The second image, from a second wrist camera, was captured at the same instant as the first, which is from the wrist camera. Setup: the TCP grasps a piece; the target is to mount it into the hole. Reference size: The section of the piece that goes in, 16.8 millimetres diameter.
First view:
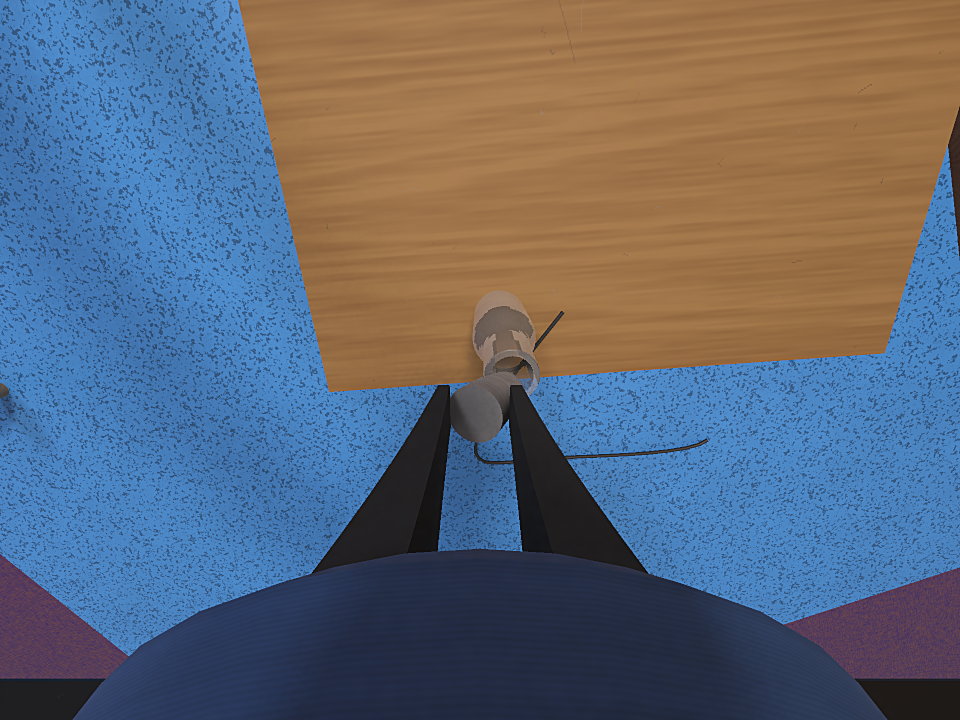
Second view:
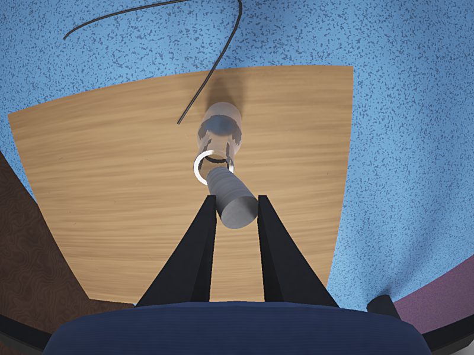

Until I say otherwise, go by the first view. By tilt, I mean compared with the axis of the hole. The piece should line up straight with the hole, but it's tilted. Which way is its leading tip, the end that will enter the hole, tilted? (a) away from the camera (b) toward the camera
a
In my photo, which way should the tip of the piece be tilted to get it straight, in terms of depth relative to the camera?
Toward the camera
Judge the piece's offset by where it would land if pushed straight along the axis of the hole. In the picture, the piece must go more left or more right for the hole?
More right
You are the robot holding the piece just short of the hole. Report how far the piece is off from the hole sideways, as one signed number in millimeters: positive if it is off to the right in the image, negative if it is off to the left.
-3.4 mm
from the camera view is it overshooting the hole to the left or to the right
to the left
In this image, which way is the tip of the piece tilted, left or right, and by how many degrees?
Right, 20.3 degrees
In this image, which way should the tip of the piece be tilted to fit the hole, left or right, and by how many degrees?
Left, 20.3 degrees
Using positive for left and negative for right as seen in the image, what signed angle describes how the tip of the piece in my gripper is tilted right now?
-20.3°
